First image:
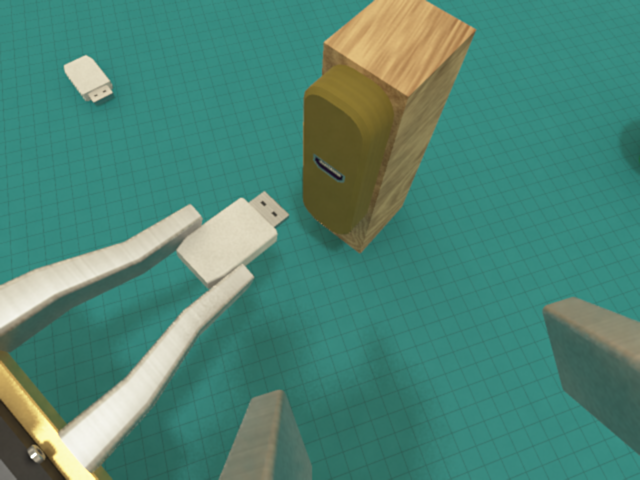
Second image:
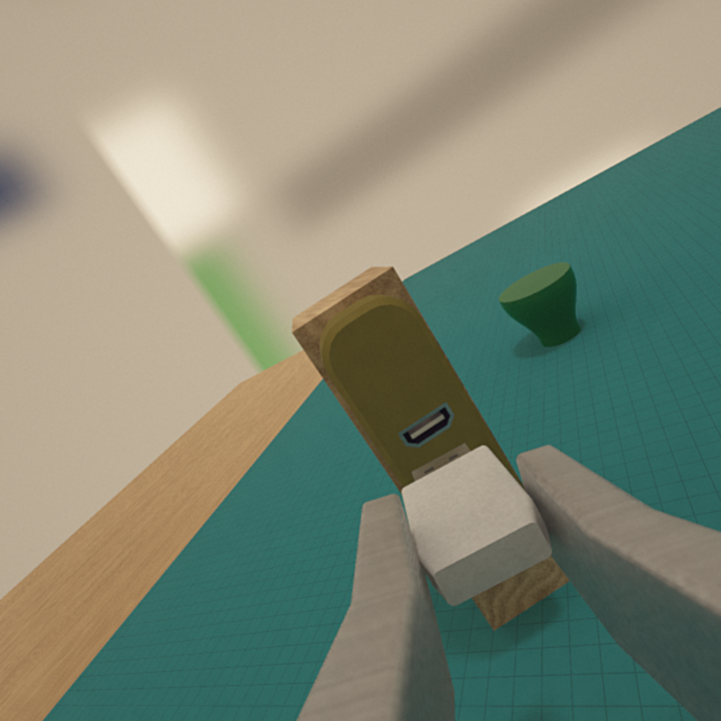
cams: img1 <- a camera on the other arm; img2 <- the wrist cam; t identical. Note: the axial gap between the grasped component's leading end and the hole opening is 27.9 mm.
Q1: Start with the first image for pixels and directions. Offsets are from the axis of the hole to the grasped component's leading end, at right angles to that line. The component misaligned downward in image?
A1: No
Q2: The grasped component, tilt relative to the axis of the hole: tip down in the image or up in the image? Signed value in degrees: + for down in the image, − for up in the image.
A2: 6
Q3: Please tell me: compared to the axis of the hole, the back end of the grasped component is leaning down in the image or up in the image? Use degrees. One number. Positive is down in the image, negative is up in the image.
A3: -6
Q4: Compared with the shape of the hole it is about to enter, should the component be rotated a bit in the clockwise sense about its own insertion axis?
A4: No
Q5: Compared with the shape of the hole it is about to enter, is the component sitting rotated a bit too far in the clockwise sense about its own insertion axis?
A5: Yes
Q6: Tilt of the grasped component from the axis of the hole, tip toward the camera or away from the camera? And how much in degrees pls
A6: Away, 4°
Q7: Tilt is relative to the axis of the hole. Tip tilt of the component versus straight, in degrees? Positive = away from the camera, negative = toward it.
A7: +4°
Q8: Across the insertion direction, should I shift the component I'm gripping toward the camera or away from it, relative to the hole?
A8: I should shift it away from the camera.
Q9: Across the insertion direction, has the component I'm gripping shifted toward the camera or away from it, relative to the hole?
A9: It has shifted toward the camera.
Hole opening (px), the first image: (328, 169)
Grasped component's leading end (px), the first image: (276, 205)
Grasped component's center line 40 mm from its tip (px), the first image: (193, 268)
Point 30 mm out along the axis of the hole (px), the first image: (279, 217)
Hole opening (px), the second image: (428, 427)
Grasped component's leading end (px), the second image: (442, 465)
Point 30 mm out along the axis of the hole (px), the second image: (463, 470)
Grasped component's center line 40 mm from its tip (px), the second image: (491, 562)
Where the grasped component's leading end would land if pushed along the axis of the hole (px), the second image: (413, 426)
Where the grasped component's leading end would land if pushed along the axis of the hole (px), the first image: (322, 161)
